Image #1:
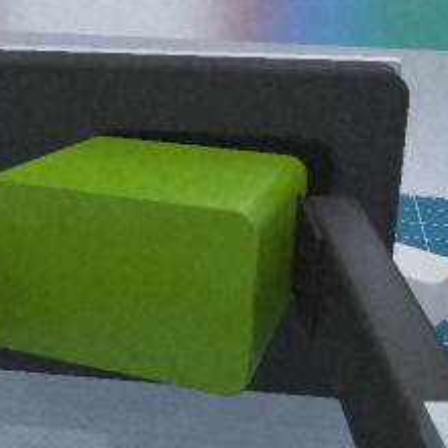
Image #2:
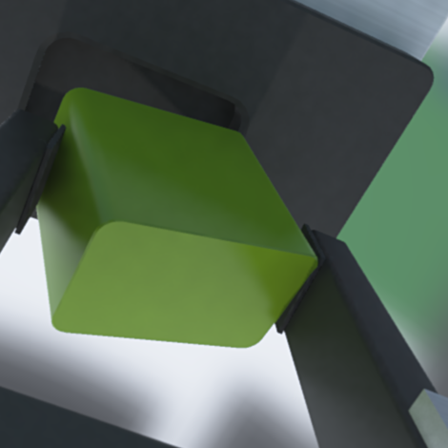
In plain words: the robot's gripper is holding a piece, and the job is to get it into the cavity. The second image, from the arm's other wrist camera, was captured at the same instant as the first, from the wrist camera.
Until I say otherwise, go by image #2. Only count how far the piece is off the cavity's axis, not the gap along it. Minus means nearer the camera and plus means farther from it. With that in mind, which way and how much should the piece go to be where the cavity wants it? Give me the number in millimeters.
-5.0 mm
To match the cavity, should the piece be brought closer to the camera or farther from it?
Closer
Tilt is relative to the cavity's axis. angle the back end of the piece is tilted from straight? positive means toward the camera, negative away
-12.6°
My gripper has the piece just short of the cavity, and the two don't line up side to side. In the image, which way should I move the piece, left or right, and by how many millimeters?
Left, 2.5 mm
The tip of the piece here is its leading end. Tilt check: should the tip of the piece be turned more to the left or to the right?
right
